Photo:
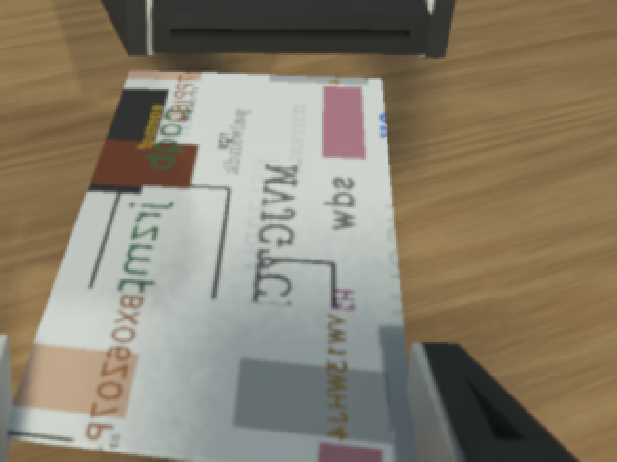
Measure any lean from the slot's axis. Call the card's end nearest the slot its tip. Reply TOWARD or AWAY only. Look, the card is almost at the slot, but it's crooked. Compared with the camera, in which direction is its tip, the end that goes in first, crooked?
AWAY
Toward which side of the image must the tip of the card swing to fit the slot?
Left
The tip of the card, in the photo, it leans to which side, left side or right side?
right
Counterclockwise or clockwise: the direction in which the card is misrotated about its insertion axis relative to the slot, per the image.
counterclockwise
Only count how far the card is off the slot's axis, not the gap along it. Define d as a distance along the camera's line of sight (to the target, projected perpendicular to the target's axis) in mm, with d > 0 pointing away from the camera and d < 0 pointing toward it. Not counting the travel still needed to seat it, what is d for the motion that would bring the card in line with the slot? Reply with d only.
2.0
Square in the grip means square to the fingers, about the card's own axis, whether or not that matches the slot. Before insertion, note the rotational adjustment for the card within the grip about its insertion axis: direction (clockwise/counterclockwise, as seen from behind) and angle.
Clockwise, 3.9°
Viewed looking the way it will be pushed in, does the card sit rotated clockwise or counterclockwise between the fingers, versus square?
counterclockwise
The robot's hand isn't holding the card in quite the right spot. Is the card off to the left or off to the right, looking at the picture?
It's off to the left.
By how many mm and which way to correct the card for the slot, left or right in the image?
9.5 mm right
